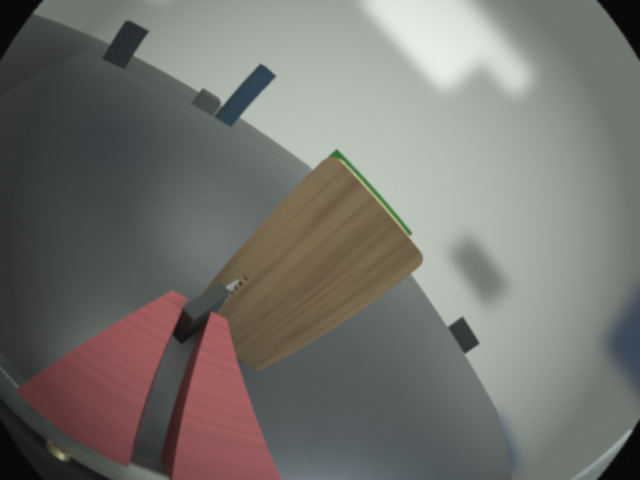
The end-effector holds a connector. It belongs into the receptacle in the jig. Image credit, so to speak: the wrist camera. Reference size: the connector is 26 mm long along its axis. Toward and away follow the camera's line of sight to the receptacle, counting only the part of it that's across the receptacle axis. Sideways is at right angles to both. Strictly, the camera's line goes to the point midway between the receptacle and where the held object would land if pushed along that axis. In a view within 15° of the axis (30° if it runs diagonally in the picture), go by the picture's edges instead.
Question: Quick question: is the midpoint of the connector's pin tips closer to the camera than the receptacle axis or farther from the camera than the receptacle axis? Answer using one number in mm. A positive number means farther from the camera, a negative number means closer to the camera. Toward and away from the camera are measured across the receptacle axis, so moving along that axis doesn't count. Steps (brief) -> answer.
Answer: Tip at [231, 290], receptacle at [237, 286]
Gap along the axis ≈ 5.1 mm
Pushed straight in, it lands at [237, 283]
Its miss has a component of 2.4 px closer to the camera
Scale that way ≈ 1.98 px/mm
Offset = 2.4 / 1.98 = 1.2 mm
Answer: -1.2
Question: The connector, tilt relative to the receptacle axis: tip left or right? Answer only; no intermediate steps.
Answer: Right
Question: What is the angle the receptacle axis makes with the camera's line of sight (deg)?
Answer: 42
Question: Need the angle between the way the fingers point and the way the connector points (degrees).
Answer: 25
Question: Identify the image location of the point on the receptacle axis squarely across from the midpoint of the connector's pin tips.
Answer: [231, 293]
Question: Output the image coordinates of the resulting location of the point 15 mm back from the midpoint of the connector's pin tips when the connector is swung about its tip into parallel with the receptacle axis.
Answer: [210, 314]
